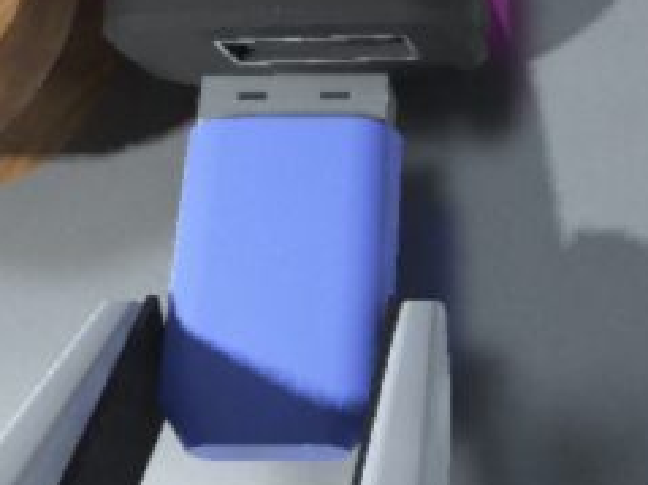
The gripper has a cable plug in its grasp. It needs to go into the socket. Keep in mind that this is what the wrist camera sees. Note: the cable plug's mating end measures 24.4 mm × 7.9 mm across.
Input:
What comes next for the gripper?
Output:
Swing the cable plug's tail end 2° right and 12° away from the camera, pivoting on its tip. Roll it 5° counterclockwise, as seen from its tail end. Move the cable plug 0.2 cm right and 0.1 cm towards the camera. Then push it straight in.
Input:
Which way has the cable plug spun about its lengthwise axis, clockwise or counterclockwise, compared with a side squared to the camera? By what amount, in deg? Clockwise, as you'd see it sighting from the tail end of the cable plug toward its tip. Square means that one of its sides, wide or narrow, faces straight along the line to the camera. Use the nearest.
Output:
14° counterclockwise
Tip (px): [301, 88]
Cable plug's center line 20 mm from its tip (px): [289, 225]
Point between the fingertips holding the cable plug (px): [281, 341]
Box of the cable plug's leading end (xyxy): [202, 72, 396, 102]
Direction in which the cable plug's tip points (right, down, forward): [-0.01, -0.91, 0.40]
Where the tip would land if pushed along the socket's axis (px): [303, 52]
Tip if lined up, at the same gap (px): [316, 85]
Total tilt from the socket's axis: 12°
